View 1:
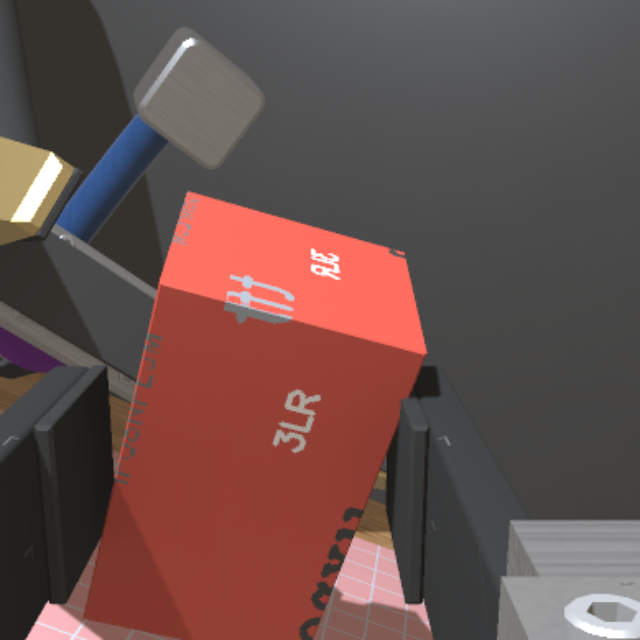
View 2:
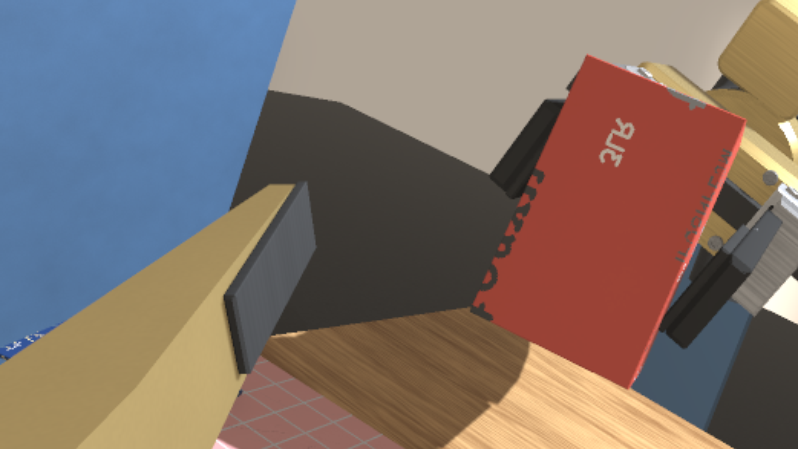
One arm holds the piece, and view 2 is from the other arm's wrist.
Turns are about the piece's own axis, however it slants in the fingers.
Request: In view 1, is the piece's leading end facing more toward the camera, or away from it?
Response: away

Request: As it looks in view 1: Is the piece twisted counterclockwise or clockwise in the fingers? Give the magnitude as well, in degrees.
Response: clockwise, 16.4°

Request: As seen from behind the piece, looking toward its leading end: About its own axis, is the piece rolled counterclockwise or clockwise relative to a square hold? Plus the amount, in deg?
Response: clockwise, 16.4°
